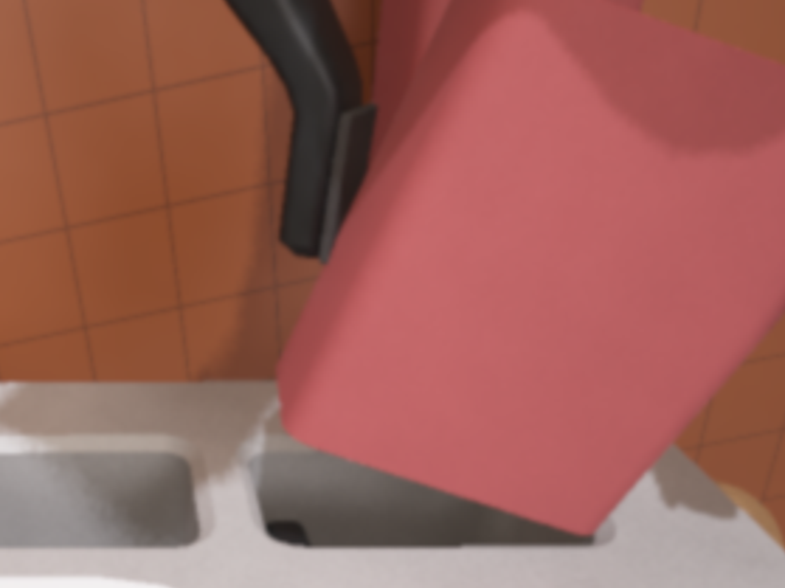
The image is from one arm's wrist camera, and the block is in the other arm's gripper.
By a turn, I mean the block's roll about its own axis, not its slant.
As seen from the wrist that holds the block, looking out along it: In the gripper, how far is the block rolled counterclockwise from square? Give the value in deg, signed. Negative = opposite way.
27.4
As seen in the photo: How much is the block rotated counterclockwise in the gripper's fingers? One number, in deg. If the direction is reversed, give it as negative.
27.4
